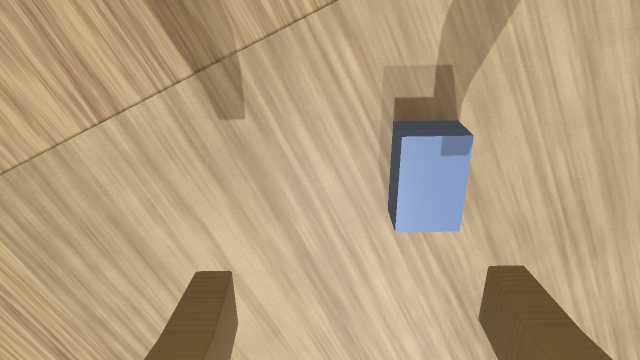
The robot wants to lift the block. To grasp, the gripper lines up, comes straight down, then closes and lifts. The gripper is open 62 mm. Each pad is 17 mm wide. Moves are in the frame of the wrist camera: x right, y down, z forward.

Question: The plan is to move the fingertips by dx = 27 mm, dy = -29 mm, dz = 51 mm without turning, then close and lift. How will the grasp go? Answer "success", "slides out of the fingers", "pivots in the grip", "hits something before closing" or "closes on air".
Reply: success

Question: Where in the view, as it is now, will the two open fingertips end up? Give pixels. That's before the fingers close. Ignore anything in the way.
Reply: [336, 181] and [502, 178]

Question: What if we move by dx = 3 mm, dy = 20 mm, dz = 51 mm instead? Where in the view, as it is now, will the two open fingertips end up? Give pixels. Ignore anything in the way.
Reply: [270, 315] and [437, 312]

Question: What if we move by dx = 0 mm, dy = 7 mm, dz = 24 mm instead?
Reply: [251, 298] and [452, 294]
